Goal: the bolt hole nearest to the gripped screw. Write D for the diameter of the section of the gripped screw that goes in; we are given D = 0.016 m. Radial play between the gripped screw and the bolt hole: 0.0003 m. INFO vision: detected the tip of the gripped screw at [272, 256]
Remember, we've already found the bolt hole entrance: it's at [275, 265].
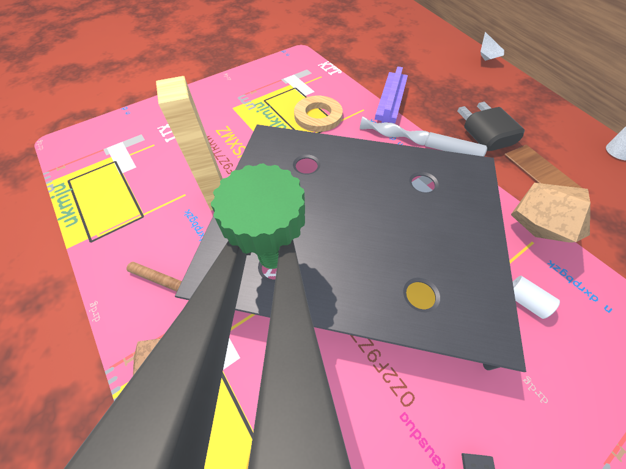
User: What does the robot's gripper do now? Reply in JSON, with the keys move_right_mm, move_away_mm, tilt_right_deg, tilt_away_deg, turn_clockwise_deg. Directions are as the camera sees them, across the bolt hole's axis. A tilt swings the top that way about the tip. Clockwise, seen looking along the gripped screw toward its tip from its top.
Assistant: {"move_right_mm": 0.1, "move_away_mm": -0.1, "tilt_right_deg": 0, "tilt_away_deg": 0, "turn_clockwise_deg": 0}

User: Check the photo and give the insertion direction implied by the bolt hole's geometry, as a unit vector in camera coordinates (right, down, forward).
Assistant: [0.00, 0.53, 0.85]

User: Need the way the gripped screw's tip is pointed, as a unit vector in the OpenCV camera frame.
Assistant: [0.00, 0.53, 0.85]

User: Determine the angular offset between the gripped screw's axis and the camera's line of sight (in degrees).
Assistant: 29°

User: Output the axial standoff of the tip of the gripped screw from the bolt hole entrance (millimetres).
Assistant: 11.6 mm

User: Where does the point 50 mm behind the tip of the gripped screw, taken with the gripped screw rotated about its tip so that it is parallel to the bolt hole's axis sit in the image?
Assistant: [259, 201]

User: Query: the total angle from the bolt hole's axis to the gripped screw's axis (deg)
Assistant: 0°
